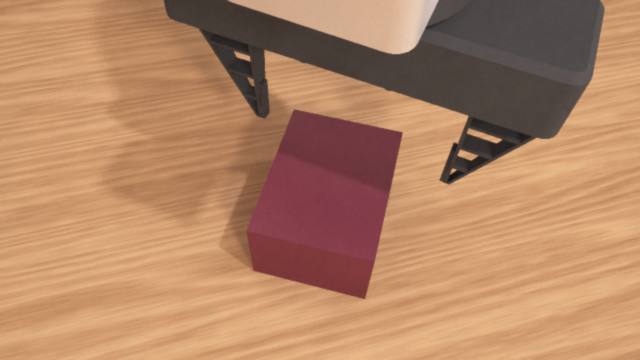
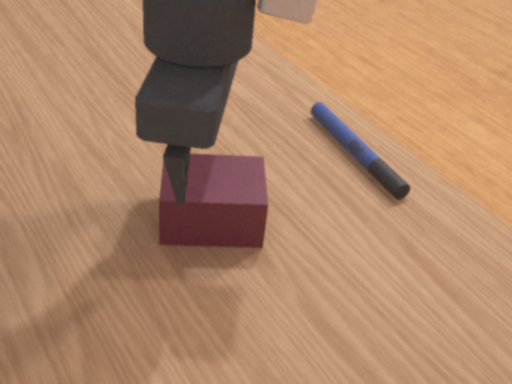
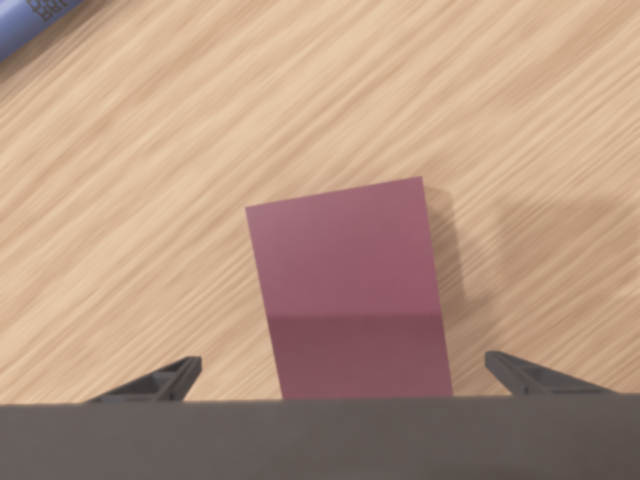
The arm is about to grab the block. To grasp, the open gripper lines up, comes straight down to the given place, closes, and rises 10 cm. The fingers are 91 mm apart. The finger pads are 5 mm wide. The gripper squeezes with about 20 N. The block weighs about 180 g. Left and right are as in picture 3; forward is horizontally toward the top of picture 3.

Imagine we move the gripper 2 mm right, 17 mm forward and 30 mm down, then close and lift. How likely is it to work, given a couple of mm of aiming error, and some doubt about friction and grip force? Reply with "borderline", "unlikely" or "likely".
likely

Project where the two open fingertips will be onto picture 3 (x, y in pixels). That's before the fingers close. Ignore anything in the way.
(228, 289) and (460, 285)

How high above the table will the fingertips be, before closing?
22 mm

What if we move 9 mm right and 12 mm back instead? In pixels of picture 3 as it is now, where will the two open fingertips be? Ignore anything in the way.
(232, 399) and (510, 394)

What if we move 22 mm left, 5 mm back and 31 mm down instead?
(170, 342) and (396, 339)
